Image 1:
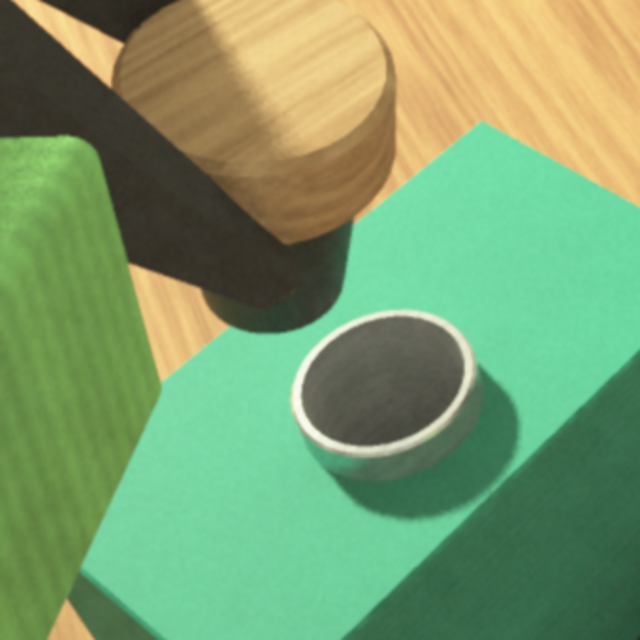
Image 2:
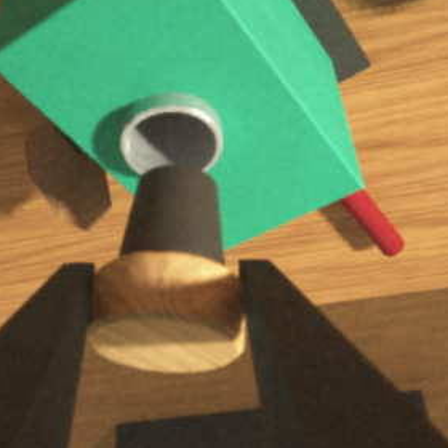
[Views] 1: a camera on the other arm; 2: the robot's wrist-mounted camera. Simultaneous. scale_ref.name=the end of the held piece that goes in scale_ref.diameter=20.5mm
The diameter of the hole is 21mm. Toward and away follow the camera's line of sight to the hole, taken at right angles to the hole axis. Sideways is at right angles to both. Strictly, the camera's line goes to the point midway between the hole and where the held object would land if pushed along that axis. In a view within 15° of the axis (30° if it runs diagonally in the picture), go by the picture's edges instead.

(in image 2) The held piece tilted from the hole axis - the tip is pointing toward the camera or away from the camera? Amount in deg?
toward, 12°

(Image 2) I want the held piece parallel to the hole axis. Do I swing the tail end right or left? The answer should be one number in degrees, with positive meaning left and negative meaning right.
-5

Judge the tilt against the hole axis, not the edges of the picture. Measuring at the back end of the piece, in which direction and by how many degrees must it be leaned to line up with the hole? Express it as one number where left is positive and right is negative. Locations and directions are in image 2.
-5°

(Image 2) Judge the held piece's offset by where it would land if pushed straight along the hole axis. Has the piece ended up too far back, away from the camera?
No

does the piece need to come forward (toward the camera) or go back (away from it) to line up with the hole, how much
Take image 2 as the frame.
back, 8.0 mm
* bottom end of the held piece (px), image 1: (273, 279)
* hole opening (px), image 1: (383, 379)
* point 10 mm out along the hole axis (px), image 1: (364, 328)
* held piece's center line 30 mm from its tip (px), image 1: (257, 99)
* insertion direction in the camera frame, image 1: [0.09, 0.70, 0.70]
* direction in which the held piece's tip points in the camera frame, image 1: [-0.14, 0.68, 0.72]
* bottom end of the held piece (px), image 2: (177, 187)
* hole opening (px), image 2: (171, 147)
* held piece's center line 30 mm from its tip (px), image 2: (165, 324)
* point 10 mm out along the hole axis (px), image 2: (172, 177)
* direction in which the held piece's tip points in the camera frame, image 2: [0.07, -0.86, 0.50]
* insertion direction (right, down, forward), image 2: [-0.02, -0.74, 0.67]
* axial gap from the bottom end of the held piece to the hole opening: 21.2 mm
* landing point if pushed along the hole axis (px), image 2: (176, 120)
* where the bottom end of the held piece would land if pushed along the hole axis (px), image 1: (319, 389)

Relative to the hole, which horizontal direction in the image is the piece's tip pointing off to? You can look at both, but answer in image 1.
Left

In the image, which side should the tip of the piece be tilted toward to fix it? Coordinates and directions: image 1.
Right
